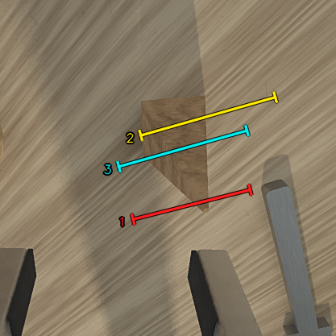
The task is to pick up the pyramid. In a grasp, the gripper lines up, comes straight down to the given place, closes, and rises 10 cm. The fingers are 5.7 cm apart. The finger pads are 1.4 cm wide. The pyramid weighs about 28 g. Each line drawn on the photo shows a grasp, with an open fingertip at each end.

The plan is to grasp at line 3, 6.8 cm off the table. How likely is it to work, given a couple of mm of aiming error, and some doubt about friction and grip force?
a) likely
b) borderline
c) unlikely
c
